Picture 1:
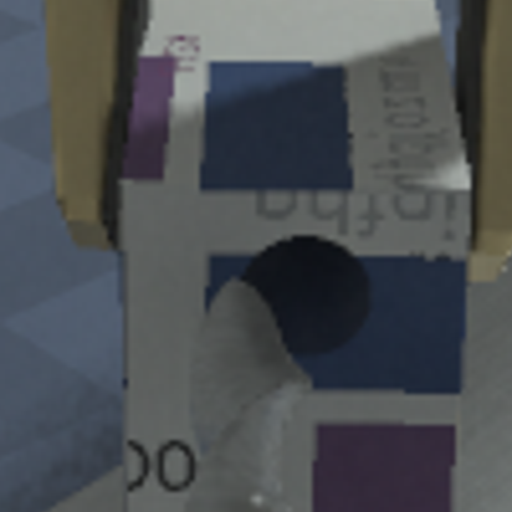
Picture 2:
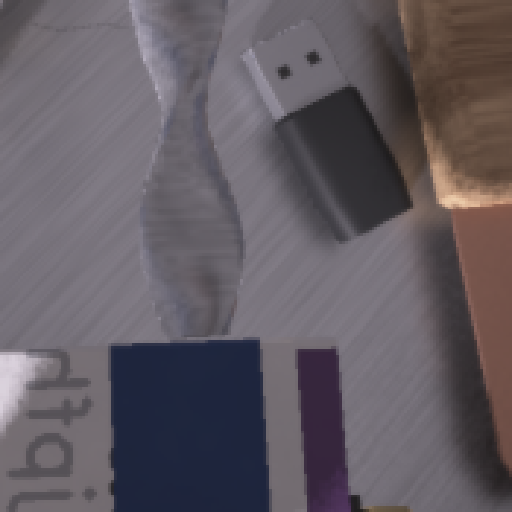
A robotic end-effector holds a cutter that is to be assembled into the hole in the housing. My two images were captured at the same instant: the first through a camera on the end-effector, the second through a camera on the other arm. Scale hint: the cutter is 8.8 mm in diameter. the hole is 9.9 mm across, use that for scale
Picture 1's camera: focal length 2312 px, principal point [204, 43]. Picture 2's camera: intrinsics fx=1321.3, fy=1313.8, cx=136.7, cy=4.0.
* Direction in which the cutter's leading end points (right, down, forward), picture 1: [0.02, -0.34, 0.94]
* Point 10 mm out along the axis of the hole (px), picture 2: [144, 221]
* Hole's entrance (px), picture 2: [149, 345]
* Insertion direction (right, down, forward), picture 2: [0.04, 0.96, -0.27]
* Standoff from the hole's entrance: 0.06 cm
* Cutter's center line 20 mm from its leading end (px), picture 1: [249, 469]
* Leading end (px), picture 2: [196, 336]
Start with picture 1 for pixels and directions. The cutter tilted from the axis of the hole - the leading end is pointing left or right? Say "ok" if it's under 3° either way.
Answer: ok
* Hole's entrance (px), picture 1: [305, 296]
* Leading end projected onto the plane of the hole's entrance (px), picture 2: [196, 344]
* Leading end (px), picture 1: [251, 330]
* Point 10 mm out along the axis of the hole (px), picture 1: [307, 360]
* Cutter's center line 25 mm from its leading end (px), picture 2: [180, 44]
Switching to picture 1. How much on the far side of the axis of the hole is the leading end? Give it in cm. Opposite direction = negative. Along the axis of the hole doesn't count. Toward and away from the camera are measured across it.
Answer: +0.25
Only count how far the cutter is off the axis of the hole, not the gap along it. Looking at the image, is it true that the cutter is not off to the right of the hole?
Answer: Yes
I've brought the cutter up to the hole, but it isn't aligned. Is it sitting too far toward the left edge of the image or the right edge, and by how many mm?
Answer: The left edge, 4.0 mm
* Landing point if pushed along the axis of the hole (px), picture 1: [251, 326]
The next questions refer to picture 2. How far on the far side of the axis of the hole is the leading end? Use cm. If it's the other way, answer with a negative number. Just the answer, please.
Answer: +0.28
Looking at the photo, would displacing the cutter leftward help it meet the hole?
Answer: Yes
